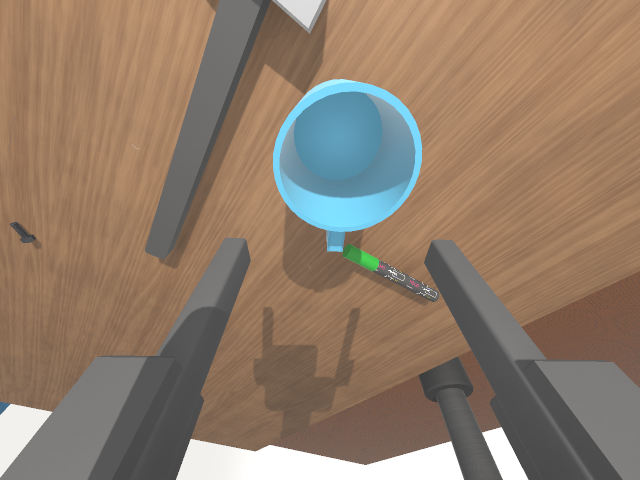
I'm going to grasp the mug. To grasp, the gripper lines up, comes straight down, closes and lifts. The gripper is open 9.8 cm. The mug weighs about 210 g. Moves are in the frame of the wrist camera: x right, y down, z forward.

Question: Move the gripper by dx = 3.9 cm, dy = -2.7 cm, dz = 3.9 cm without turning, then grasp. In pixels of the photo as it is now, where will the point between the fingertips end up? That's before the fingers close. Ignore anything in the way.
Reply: [387, 209]

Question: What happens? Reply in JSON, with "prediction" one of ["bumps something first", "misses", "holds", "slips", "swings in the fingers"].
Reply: {"prediction": "bumps something first"}
